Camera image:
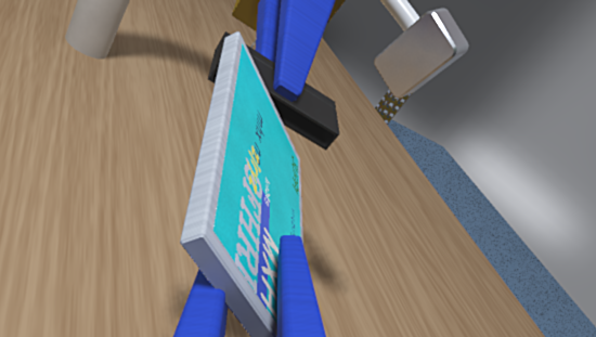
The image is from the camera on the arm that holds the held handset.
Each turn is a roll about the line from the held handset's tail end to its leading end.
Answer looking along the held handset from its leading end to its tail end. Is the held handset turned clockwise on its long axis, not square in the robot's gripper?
yes
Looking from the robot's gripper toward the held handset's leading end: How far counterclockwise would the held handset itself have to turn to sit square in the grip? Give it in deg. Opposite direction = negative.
-27.8
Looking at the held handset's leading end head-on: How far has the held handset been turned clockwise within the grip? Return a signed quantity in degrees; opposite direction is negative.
27.8
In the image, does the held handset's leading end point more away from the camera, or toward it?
away
